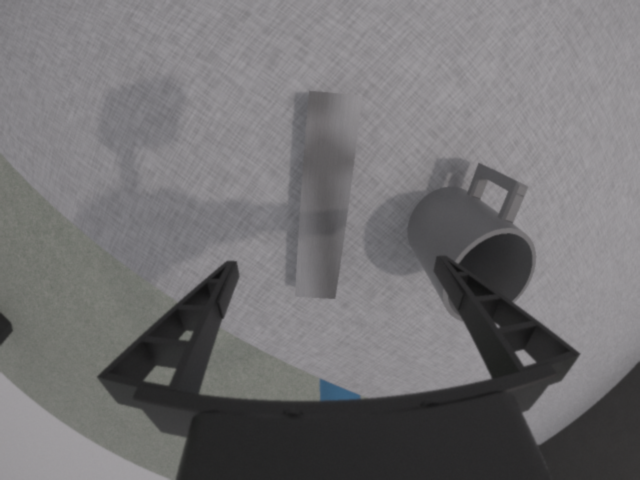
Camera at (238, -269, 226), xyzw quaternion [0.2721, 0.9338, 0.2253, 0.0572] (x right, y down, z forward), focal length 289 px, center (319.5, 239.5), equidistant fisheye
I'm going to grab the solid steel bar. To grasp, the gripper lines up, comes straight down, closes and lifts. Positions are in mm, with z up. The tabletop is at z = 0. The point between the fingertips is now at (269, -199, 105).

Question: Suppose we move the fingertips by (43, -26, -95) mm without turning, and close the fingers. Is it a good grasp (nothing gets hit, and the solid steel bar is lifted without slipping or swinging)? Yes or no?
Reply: No
